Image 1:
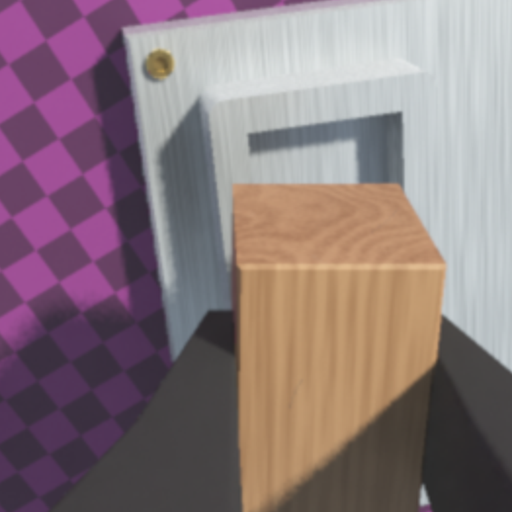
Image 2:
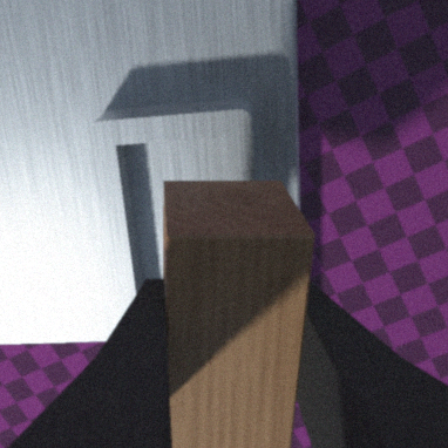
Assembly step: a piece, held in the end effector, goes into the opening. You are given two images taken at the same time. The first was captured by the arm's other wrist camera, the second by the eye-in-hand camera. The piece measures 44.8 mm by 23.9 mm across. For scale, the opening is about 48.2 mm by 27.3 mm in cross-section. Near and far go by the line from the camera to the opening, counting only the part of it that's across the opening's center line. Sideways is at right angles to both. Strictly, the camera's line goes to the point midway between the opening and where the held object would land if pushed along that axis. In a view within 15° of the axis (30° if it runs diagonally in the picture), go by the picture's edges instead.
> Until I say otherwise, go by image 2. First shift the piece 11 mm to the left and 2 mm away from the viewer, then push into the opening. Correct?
No. Tilt the piece's rear end 7 degrees to the left, pivoting on its leading end. Roll it 6 degrees anticlockwise, as seen from its rear end. Then make that move, and slide it straight in.
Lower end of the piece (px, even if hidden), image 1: x=308, y=322
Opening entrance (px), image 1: x=333, y=251
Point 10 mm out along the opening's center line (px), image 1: x=348, y=272
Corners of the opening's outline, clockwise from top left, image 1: x=247, y=133, x=402, y=111, x=409, y=355, x=271, y=378
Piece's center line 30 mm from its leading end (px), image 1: x=331, y=429
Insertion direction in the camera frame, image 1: [-0.13, -0.39, 0.91]
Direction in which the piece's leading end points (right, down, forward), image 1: [0.00, -0.41, 0.91]
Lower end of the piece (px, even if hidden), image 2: x=217, y=278
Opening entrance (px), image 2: x=179, y=232
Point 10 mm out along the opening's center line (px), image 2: x=175, y=248
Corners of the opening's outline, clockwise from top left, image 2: x=115, y=145, x=226, y=136, x=237, y=312, x=138, y=315
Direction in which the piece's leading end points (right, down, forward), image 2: [0.00, -0.41, 0.91]
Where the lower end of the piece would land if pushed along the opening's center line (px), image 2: x=221, y=232
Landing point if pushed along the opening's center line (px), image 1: x=274, y=258
